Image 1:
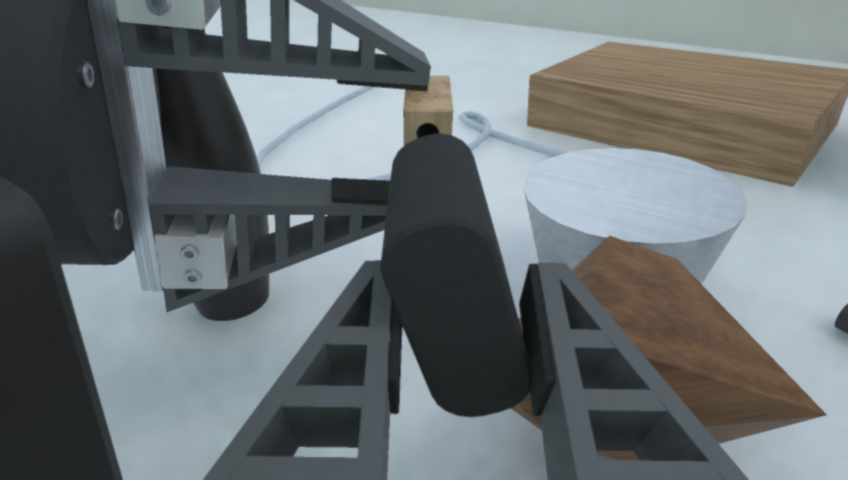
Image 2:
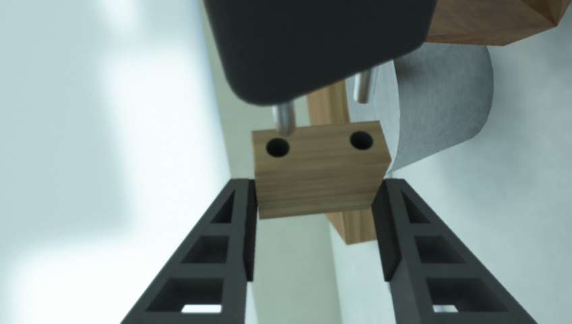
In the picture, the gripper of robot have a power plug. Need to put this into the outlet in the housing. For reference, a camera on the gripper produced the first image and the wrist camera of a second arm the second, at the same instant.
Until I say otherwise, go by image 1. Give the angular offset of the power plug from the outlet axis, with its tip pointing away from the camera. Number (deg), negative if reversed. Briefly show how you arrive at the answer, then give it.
If it were straight, the power plug would be seen about 29° from end-on
It's seen about 23° from end-on
Its back end leans 29 - 23 = 6° nearer to the camera, so its tip points further from the camera
=> +6
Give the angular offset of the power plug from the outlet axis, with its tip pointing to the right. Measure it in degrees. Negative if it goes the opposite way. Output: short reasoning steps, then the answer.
Tip at (446,186)
50 mm back along its center line: (459,311)
If it were straight, that would be at (455,334)
The difference has a component of 4.6 px to the right
At about 6.26 px/mm, that's 4.6 / 6.26 = 0.7 mm
Its back end leans asin(0.7 / 50) = 1° that way, so its tip points to the left
=> -1
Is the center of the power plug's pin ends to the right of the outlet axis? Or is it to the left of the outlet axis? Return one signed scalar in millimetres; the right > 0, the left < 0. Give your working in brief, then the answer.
Tip at (446,186), outlet at (427,170)
Gap along the axis ≈ 4.9 mm
Pushed straight in, it lands at (445,176)
Its miss has a component of 18.3 px to the right
Scale that way ≈ 4.13 px/mm
Offset = 18.3 / 4.13 = 4.4 mm
=> +4.4
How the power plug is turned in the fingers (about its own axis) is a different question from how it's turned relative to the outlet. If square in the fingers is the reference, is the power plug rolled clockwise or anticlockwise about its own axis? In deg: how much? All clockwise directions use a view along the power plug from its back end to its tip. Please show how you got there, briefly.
Across its tip, its midline runs from (437,188) to (454,183)
Square in the fingers, that would run from (437,186) to (455,186)
So it's rolled about 18° anticlockwise
=> anticlockwise, 18 degrees
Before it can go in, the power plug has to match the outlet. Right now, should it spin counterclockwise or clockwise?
clockwise
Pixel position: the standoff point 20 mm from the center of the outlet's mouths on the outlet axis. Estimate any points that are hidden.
(427,213)
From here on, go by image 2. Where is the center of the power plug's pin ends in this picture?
(325,113)
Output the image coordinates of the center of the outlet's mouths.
(320,144)
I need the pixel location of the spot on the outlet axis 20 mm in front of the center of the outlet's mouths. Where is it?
(330,78)
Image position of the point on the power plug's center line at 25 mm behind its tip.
(327,13)
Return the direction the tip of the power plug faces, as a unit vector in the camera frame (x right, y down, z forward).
[0.08, 0.53, 0.84]
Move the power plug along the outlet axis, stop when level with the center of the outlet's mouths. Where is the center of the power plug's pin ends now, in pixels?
(323,127)
